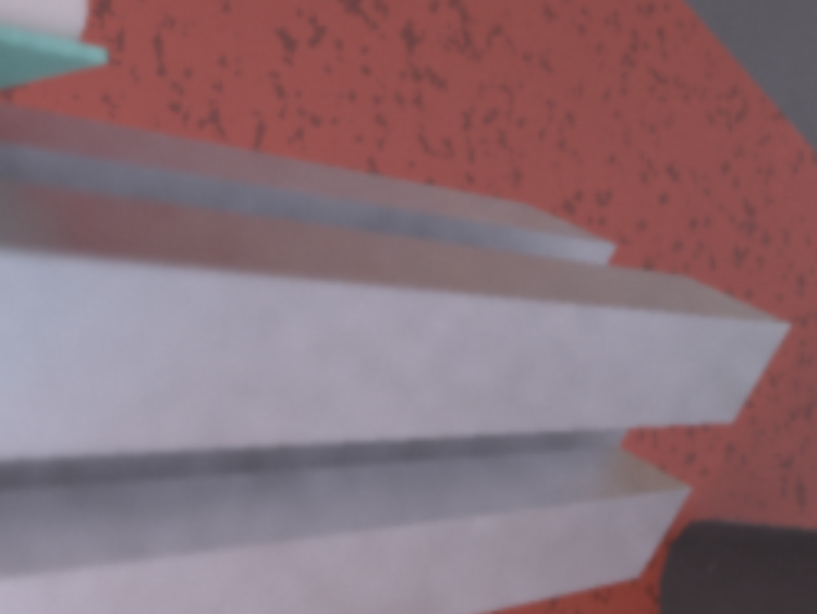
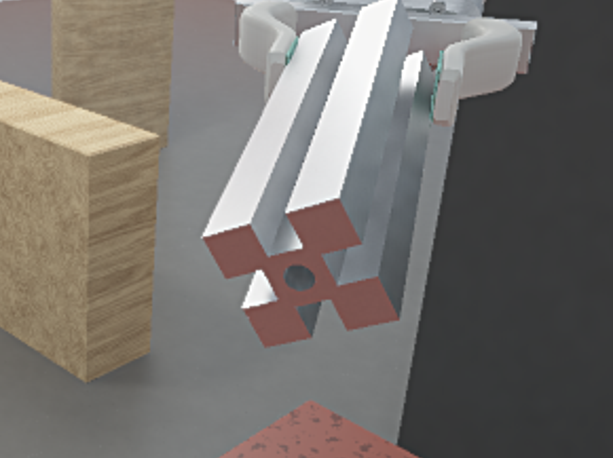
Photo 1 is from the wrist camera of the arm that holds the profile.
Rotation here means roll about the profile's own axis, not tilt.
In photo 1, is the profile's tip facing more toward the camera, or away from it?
Away

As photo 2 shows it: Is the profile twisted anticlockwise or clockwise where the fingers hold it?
Anticlockwise
